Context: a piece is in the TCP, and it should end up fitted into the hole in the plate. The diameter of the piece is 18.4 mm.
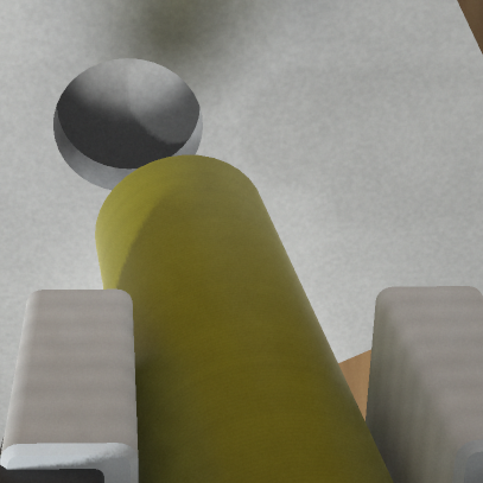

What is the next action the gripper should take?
Swing the piece's back end 8° left, pivoting on its tip. Move the piece 5.9 mm left and 1.8 mm away from the camera. Then slide it straight in.

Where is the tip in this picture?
(180, 229)

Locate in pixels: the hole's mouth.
(127, 127)

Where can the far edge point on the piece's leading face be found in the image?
(180, 298)

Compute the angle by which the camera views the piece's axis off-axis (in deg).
36°

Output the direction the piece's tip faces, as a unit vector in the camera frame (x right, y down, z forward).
[-0.12, -0.47, 0.87]

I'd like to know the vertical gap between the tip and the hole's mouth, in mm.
28.0 mm

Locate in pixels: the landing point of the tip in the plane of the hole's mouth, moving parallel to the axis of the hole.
(172, 114)
